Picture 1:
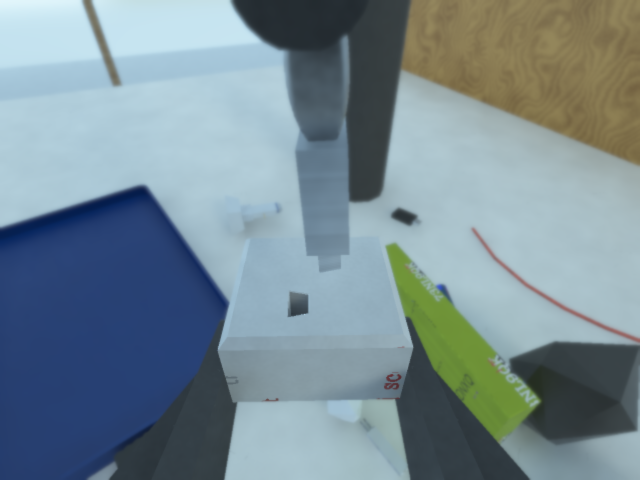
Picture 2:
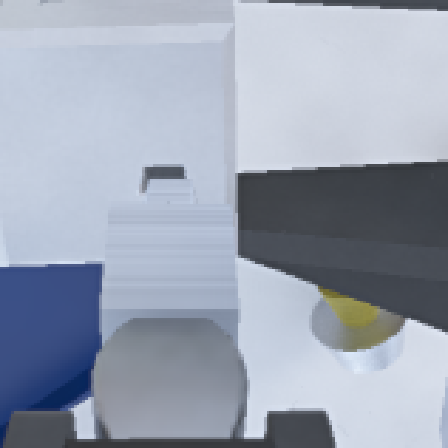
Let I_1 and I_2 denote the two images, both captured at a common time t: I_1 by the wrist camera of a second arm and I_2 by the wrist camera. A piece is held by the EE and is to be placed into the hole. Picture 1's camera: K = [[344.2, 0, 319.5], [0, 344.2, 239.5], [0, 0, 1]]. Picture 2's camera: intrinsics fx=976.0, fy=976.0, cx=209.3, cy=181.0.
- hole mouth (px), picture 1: [298, 303]
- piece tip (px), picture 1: [330, 260]
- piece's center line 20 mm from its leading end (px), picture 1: [322, 120]
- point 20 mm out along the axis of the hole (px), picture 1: [292, 195]
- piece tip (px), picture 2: [170, 190]
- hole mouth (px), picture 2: [164, 179]
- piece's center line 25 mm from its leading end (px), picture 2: [169, 390]
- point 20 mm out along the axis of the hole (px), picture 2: [162, 300]
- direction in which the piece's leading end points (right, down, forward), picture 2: [-0.03, -0.59, 0.81]
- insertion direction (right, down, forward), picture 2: [-0.03, -0.54, 0.84]
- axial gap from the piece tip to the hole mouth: 9.7 mm
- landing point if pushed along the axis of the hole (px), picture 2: [170, 138]
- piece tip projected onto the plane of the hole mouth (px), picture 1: [329, 307]
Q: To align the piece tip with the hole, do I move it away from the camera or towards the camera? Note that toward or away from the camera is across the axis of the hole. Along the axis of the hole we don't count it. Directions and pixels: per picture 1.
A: away
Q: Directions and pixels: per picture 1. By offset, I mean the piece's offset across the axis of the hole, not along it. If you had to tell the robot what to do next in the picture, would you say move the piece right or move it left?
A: I'd say move it left.
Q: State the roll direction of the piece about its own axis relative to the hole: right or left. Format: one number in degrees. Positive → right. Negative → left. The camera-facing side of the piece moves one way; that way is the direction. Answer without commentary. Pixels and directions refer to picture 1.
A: -3
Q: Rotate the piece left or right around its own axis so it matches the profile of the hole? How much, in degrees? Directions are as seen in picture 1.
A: right, 3°
